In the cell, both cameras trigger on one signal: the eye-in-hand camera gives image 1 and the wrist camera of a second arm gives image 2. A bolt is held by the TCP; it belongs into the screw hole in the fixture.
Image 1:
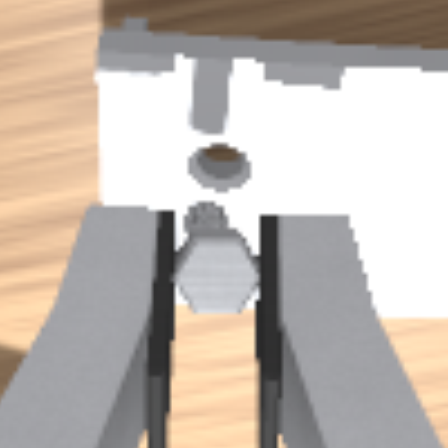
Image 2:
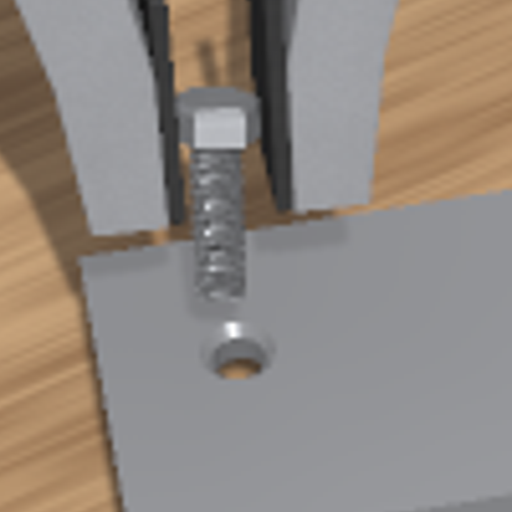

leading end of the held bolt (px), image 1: (206, 221)
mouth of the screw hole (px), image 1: (220, 168)
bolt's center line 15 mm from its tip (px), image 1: (213, 257)
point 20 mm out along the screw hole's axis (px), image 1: (209, 274)
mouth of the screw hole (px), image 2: (237, 350)
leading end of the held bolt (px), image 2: (221, 294)
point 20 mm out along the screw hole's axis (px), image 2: (221, 228)
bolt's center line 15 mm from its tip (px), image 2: (216, 163)
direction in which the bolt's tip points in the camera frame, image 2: [-0.02, 0.85, 0.52]
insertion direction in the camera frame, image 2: [0.00, 0.51, 0.86]
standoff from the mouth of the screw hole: 10.1 mm
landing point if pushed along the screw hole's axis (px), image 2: (228, 354)
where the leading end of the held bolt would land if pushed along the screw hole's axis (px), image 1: (212, 169)

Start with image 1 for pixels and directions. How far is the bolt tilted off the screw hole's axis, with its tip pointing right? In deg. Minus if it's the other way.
-5

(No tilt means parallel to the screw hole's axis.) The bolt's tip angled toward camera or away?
away

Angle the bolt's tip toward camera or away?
toward

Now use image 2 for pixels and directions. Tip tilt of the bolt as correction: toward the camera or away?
As correction, the tip should be tilted 27° away from the camera.

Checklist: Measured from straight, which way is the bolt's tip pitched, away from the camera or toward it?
The tip is pitched 27° toward the camera.
